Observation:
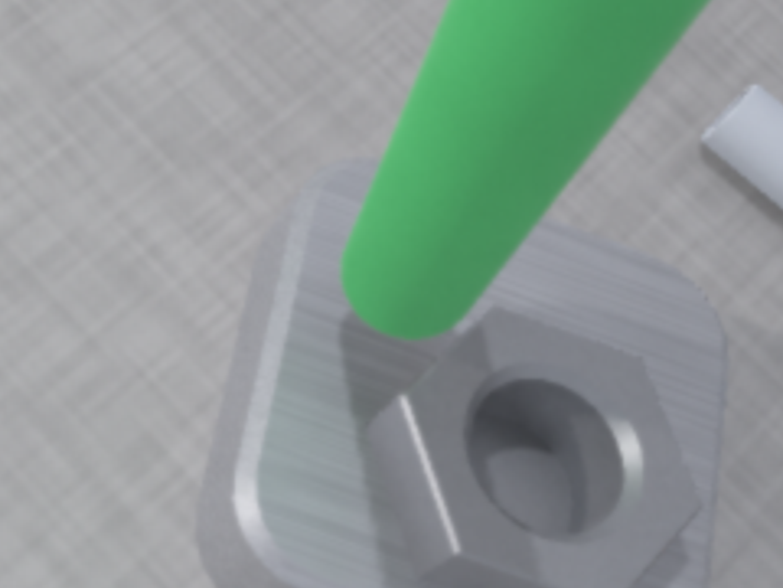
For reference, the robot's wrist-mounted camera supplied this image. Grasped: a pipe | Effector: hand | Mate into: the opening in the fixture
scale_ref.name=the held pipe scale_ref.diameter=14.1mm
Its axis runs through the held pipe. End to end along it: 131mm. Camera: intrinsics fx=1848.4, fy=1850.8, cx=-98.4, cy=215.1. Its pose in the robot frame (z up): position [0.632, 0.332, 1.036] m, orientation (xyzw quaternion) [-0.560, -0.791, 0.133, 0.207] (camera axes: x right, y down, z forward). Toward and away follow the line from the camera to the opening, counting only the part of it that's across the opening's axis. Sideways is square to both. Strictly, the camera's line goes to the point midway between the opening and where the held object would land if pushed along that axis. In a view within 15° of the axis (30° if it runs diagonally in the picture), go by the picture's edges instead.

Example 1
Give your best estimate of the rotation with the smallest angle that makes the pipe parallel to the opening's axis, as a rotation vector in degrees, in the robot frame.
[-13, -16, 0]
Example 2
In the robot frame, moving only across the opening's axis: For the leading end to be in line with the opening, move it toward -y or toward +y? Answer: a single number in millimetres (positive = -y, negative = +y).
-19.0
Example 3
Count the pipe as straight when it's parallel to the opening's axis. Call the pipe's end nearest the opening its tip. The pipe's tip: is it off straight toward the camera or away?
Away, by 20.3°.
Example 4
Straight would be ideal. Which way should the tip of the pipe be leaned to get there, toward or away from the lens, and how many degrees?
Toward the lens, 20.3°
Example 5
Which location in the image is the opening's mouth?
[553, 450]
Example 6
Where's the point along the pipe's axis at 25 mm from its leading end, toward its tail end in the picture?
[448, 206]
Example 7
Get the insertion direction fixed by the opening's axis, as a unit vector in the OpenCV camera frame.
[-0.18, 0.44, 0.88]
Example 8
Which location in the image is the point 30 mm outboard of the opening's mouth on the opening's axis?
[721, 337]
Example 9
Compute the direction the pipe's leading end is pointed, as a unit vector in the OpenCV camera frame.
[0.12, 0.27, 0.96]
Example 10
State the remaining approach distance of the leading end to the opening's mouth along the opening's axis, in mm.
2.6 mm
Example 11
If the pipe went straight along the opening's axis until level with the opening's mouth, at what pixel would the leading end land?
[399, 282]
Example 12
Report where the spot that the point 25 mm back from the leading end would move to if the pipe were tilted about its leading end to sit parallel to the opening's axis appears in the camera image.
[524, 159]
